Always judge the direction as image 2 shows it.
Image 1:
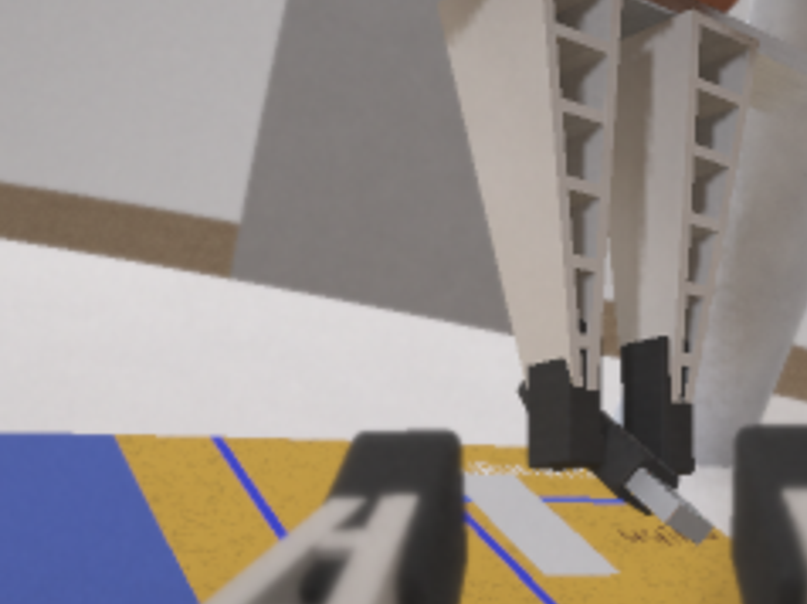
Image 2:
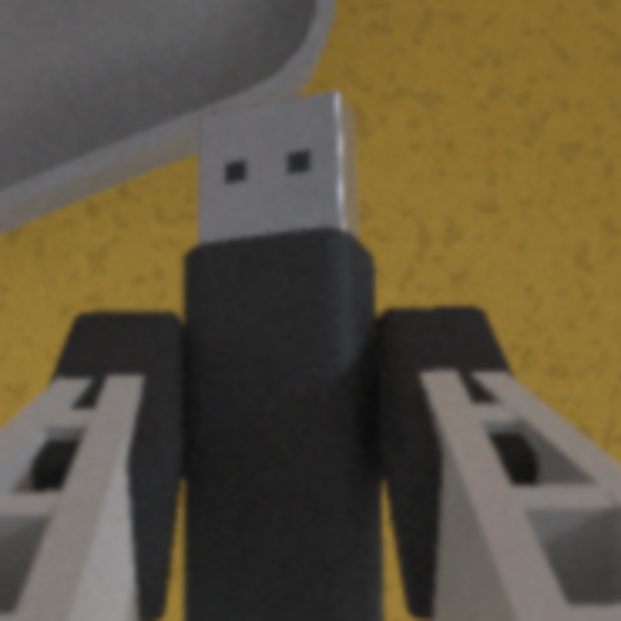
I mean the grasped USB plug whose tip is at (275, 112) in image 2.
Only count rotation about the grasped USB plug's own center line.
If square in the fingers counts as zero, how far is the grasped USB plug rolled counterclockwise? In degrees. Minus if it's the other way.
20
